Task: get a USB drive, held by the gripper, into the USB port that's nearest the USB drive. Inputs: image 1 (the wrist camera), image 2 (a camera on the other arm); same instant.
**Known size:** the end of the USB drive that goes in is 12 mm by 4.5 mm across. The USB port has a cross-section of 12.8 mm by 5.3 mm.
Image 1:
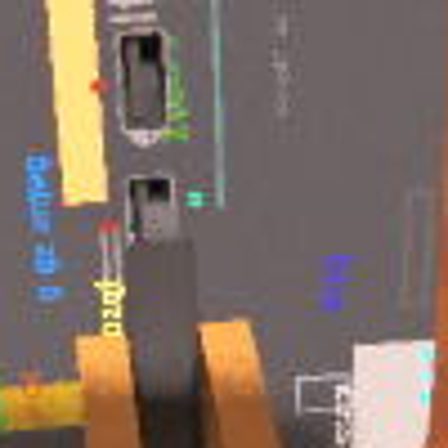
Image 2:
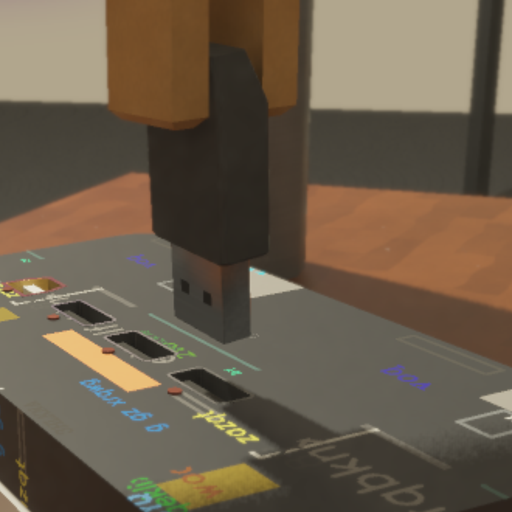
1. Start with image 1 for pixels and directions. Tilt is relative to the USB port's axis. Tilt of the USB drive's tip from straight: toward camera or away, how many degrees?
Toward, 3°
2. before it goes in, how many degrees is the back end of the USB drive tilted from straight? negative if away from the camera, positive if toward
-3°
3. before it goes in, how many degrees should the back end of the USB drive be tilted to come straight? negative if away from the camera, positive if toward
+3°
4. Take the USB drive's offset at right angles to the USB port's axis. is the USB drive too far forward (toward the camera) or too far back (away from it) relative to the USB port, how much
too far forward, 0.8 mm
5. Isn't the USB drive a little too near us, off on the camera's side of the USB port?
Yes
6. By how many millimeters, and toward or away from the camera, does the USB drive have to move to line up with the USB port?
0.8 mm away from the camera.
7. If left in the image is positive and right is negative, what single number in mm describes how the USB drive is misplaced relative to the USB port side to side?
-1.1 mm
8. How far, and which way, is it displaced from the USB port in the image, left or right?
1.1 mm right
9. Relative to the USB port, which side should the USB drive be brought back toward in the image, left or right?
Left
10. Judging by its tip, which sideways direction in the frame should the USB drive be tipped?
Left
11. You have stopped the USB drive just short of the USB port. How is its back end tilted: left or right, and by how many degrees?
Left, 5°
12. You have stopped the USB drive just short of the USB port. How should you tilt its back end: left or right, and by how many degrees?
Right, 5°
